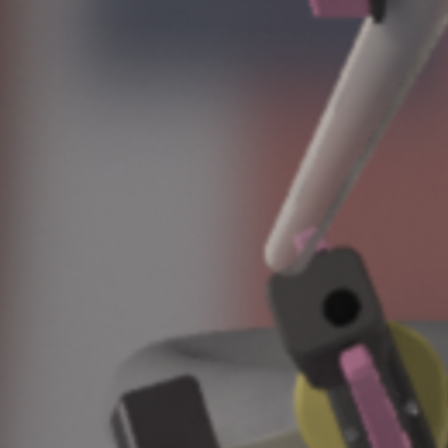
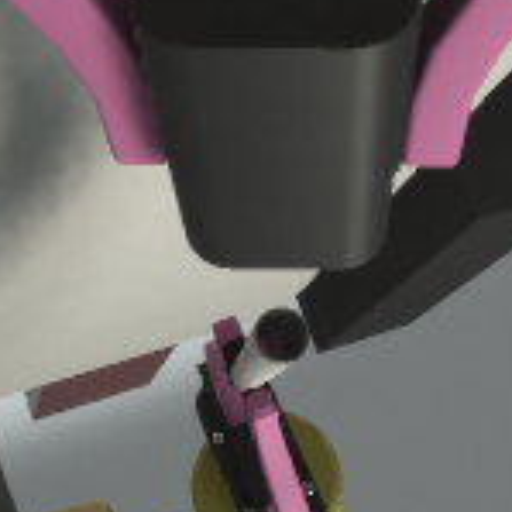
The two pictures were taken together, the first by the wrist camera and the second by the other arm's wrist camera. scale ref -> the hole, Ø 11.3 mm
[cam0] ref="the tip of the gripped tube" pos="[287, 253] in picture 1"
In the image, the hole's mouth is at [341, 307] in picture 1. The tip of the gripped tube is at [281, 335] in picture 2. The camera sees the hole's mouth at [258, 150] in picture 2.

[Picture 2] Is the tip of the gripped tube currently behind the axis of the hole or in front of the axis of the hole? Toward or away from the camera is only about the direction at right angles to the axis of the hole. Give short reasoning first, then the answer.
Picture 2: tip at [281, 335], hole at [258, 150]
Picture 1: tip at [287, 253], hole at [341, 307]
Let g be the gap along the axis, d the offset away from picture 2's camera, and s the offset to the right in picture 2
s ≈ 0.9 mm
In picture 2 it looks 34.8 mm out along the axis: 0.49 g - 0.87 d + 0.01 s = 34.8
In picture 1 it looks -7.0 mm across the axis (right is positive): 0.99 d + 0.11 s = -7.0
Solving: g = 58.3 mm, d = -7.2 mm
Final answer: In front
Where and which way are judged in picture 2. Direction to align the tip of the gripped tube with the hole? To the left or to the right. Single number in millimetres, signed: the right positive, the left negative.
-0.9
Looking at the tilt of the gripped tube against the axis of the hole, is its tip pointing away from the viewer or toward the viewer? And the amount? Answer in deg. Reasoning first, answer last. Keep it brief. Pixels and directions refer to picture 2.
Tip at [281, 335]
50 mm back along its center line: [265, 353]
If it were straight, that would be at [287, 409]
The difference has a component of 55.5 px away from the viewer
At about 4.22 px/mm, that's 55.5 / 4.22 = 13.2 mm
Its tail end leans asin(13.2 / 50) = 15° that way, so its tip points toward the viewer
Final answer: 15° toward
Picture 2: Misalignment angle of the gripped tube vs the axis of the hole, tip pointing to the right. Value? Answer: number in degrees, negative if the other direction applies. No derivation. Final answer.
4
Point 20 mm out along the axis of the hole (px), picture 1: [334, 289]
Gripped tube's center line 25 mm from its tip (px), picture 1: [304, 220]
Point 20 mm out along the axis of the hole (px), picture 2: [264, 211]
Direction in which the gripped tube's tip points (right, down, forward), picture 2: [0.13, -0.18, -0.98]
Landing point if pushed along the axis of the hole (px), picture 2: [269, 194]
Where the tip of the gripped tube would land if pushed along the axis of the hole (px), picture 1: [316, 312]
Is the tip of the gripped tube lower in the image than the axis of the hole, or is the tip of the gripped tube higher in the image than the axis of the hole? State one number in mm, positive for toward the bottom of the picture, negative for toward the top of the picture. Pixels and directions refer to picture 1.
1.3
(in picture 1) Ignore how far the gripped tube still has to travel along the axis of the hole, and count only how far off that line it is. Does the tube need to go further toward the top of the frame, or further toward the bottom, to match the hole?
Further toward the top
